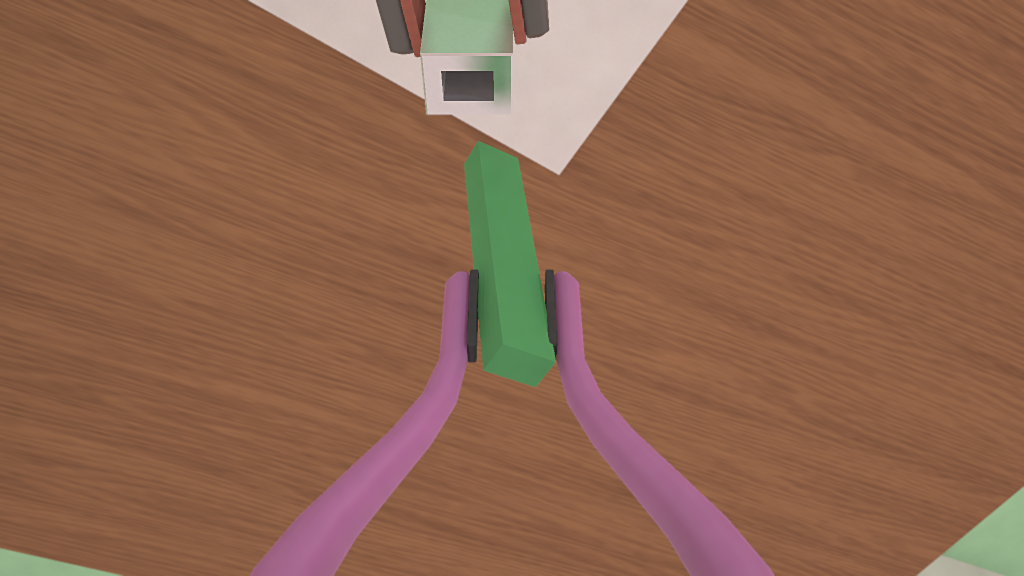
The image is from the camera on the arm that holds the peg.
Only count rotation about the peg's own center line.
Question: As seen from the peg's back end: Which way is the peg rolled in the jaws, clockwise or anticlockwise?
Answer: clockwise
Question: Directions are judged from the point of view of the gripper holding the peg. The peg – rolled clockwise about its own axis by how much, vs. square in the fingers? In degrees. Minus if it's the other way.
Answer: 29.6
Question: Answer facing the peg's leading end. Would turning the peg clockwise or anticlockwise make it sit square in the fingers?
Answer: clockwise
